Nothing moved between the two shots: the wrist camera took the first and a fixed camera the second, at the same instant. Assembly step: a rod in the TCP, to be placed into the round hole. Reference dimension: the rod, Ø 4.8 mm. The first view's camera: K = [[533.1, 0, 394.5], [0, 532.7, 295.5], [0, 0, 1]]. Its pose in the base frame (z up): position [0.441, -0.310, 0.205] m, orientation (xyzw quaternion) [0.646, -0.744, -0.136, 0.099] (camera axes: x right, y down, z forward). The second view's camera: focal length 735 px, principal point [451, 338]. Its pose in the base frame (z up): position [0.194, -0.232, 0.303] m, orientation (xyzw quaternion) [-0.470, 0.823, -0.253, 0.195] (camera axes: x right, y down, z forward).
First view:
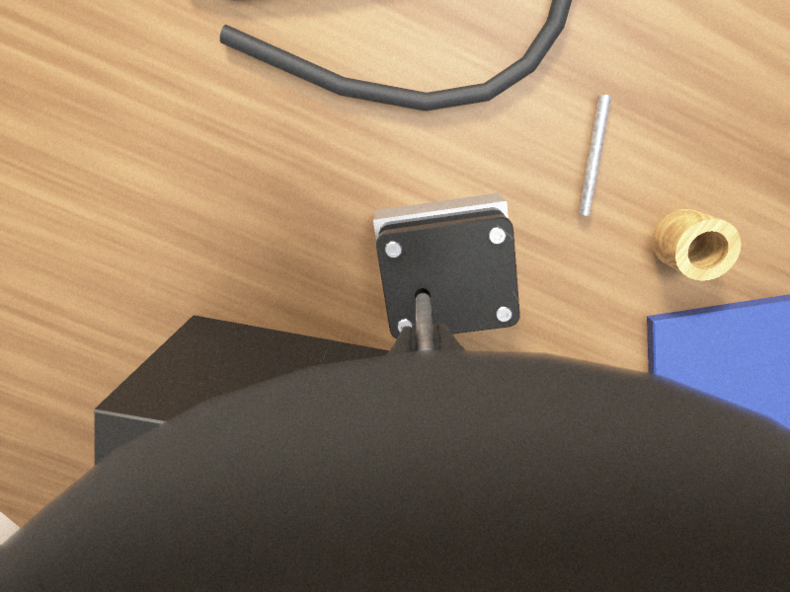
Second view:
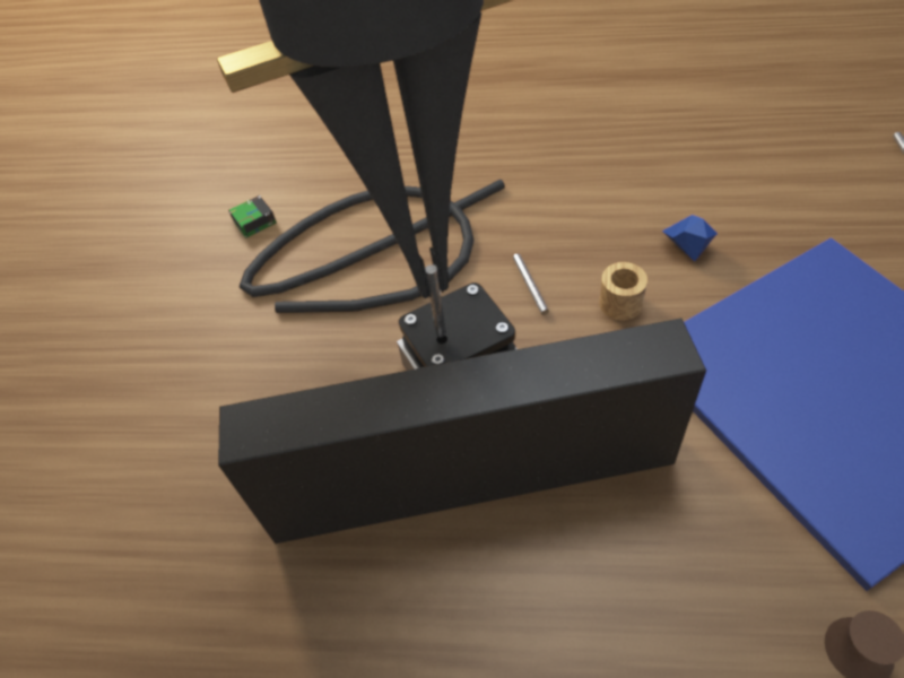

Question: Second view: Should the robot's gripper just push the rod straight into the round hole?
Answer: Yes. It's lined up and straight, so push it straight in.
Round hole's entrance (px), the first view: [422, 295]
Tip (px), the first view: [422, 300]
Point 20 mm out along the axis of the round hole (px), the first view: [423, 318]
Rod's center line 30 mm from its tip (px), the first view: [425, 337]
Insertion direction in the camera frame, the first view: [0.03, -0.33, 0.94]
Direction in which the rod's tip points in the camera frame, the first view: [0.03, -0.33, 0.94]
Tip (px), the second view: [440, 332]
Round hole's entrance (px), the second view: [442, 339]
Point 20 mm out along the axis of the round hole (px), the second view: [437, 311]
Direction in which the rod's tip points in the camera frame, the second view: [0.08, 0.60, 0.80]
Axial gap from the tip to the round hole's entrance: 4.7 mm
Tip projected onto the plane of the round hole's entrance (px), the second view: [441, 339]
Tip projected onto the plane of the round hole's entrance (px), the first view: [422, 295]
